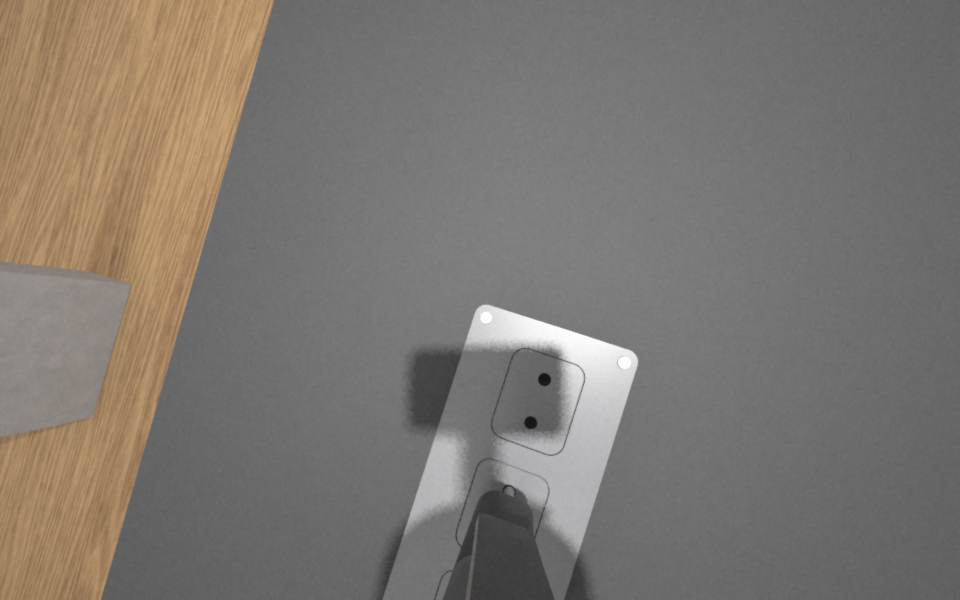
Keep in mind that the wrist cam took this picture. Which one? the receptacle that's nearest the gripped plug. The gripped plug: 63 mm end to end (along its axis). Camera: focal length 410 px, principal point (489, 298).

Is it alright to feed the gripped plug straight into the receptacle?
No. Twist the gripped plug 2 degrees counterclockwise, as seen from its back end. Then guide it straight in.
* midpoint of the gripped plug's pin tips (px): (501, 512)
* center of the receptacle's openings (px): (501, 513)
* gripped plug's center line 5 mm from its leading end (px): (500, 518)
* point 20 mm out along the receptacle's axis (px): (496, 537)
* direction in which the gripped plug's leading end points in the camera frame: [0.12, 0.06, 0.99]
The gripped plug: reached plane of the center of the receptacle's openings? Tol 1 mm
yes
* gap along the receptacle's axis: 0.2 mm
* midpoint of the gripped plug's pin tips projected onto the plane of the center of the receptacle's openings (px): (501, 512)
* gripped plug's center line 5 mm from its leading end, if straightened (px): (500, 518)
